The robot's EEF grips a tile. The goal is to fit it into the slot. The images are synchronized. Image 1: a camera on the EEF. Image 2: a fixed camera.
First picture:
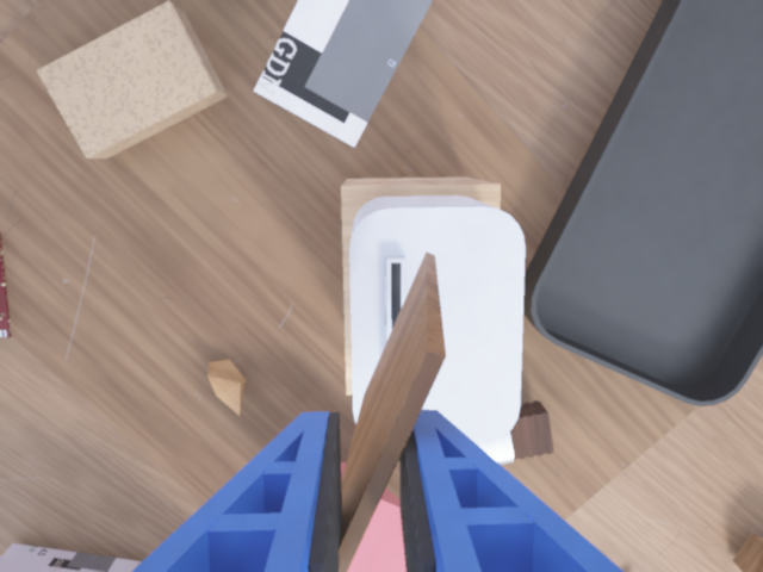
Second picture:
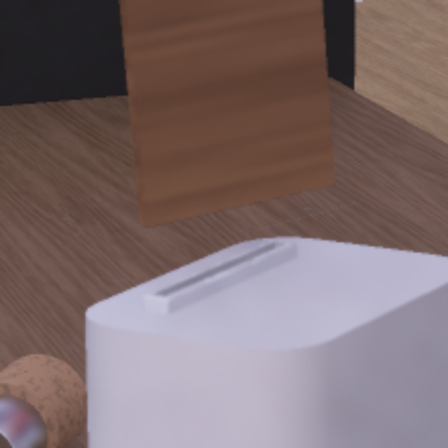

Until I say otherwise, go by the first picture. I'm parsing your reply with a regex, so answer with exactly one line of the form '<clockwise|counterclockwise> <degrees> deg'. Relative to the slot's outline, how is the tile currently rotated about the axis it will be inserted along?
clockwise 23.3 deg
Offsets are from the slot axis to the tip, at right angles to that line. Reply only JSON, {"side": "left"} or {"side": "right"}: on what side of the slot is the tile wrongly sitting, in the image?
{"side": "right"}
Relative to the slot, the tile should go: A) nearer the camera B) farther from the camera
B
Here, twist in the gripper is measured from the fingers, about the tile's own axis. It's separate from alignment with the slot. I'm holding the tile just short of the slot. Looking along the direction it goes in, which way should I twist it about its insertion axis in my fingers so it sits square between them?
Counterclockwise
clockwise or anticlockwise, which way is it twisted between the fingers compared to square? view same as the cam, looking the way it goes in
clockwise
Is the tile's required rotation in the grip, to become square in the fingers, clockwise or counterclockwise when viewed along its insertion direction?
Counterclockwise
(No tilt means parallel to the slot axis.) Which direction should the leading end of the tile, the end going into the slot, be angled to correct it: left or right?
left
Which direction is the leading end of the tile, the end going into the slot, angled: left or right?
right
